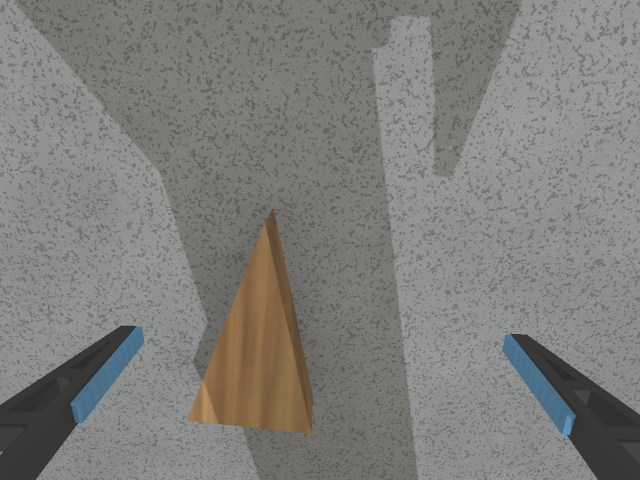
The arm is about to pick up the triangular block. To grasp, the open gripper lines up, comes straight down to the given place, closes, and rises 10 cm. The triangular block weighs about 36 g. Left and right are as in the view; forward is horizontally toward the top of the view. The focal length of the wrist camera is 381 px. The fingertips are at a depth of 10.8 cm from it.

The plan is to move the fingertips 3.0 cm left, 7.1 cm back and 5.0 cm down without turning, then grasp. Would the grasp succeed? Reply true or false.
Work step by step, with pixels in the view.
Open fingertips: (152, 402) and (367, 407)
Their height above the table: 1.1 cm
Way in: clear.
The fingers overlap it by 1.2 cm from their tips.
Width at the pads: 5.4 cm
Once gripped, the pads press on it about 5° from head-on.
Weight: about 36 g
Center of mass: (258, 351), 3.1 cm horizontally from the middle of where it's gripped
The pads can hold that.
Answer: true

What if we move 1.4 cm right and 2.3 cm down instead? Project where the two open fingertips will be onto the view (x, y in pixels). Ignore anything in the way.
(214, 296) and (515, 303)

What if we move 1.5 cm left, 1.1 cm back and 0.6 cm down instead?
(109, 355) and (439, 362)

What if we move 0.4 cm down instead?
(149, 325) and (495, 333)

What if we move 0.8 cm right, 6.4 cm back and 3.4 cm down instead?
(222, 418) and (464, 424)

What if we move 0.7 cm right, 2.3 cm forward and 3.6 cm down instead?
(199, 222) and (488, 227)

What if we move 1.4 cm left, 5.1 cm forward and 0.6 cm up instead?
(36, 154) and (488, 161)

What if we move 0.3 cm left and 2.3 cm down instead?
(164, 296) and (463, 302)
